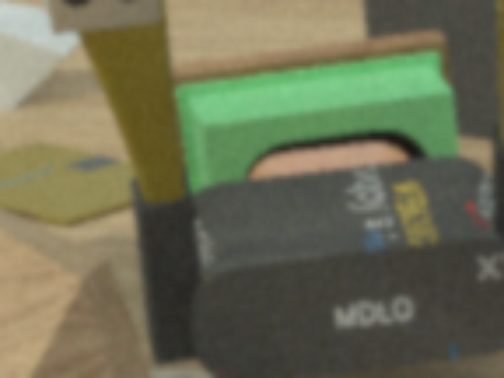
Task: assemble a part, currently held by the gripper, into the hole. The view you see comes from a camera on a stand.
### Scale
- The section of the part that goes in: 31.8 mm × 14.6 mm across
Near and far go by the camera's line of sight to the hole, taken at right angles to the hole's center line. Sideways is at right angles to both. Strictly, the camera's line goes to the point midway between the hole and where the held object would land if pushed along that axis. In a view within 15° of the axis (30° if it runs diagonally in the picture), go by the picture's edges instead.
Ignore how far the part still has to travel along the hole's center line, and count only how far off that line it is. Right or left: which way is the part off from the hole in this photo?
It's off to the left.
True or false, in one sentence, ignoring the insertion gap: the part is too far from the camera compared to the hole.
False, it is not too far from the camera.
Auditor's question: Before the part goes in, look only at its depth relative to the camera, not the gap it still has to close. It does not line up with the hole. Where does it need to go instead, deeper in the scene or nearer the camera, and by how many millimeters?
Deeper in the scene, 8.6 mm
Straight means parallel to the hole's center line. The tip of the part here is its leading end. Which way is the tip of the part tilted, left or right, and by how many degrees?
Right, 5.8 degrees
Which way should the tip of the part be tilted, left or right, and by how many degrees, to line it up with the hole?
Left, 5.8 degrees
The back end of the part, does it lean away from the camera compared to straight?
Yes
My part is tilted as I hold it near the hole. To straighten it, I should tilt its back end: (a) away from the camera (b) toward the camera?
b
